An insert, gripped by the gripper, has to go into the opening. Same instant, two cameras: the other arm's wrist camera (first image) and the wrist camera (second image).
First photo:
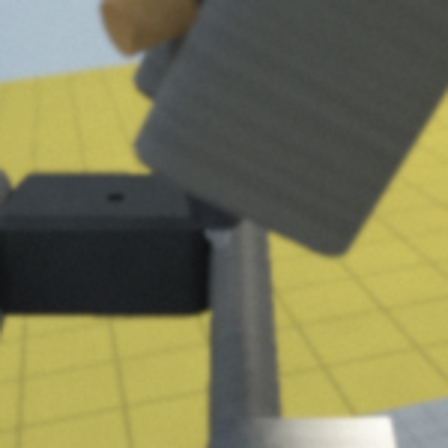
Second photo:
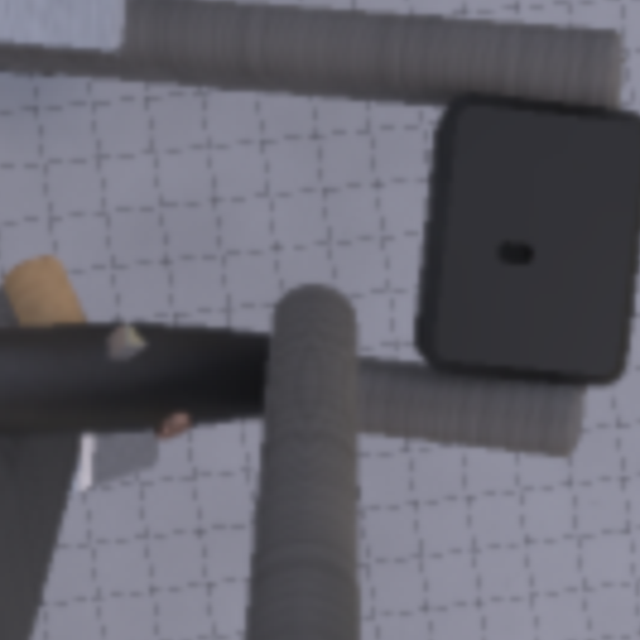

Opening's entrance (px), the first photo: [115, 197]
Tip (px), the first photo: [217, 238]
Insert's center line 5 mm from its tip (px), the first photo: [217, 215]
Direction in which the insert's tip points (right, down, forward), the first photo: [-0.03, 0.56, 0.83]
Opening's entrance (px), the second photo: [515, 253]
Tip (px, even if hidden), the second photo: [331, 372]
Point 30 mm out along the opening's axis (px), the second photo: [554, 249]
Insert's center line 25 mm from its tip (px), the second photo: [198, 376]
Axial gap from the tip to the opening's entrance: 1 mm
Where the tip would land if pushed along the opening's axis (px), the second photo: [331, 372]
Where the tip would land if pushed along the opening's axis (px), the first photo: [217, 245]

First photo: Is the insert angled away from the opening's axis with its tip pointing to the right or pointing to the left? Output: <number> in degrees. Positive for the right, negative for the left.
2

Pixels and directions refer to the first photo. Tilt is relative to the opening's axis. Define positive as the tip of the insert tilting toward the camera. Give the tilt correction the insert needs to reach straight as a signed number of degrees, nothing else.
34

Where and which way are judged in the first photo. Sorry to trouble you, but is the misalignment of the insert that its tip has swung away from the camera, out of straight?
Yes

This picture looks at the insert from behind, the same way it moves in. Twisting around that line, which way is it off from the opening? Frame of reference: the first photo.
Counterclockwise.

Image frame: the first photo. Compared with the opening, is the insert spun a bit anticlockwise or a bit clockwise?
anticlockwise

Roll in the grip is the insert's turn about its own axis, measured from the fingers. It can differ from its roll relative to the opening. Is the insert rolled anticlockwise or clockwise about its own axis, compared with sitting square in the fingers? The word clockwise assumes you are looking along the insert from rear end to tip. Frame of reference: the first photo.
Anticlockwise

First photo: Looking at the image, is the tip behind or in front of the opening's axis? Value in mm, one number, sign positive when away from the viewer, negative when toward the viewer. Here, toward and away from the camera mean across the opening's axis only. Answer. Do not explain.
-22

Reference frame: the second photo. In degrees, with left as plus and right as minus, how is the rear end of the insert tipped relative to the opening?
+33°

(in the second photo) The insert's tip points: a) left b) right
b

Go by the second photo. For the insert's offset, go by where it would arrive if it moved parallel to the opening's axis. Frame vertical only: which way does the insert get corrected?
Toward the top

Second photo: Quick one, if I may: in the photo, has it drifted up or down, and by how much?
Down, 14 mm
